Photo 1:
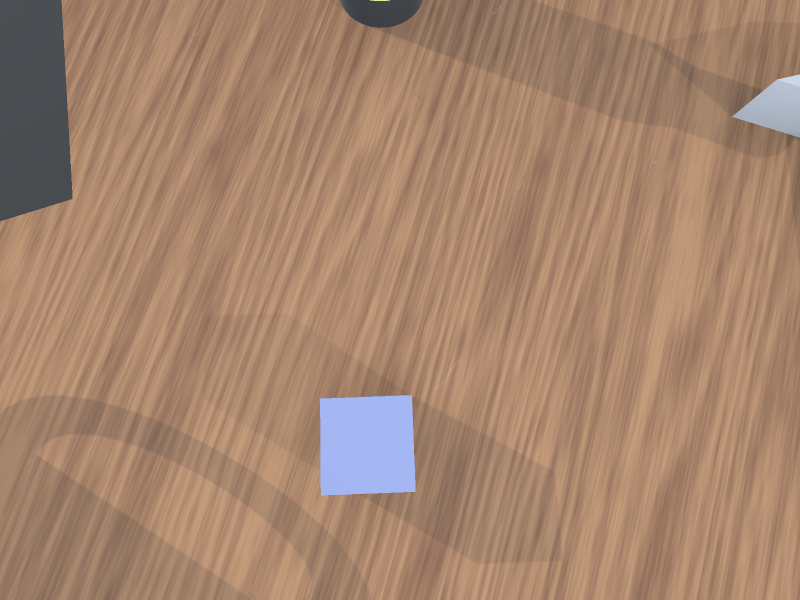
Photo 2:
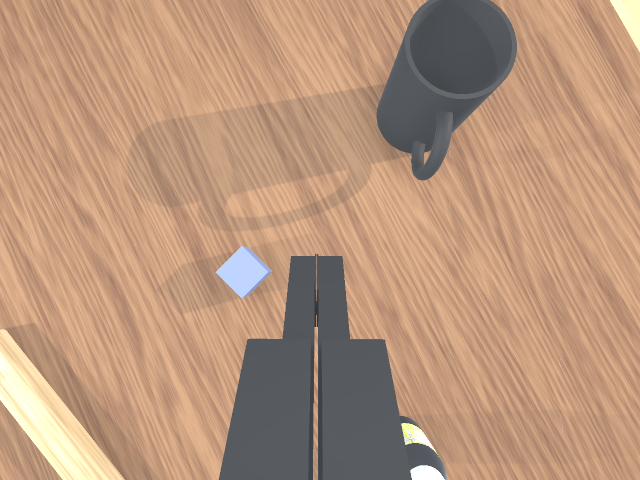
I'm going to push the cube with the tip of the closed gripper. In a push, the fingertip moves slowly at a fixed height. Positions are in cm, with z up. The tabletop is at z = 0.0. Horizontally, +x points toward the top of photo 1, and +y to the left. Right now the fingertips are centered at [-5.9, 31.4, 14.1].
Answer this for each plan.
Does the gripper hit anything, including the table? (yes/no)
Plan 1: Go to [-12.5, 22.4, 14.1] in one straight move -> no
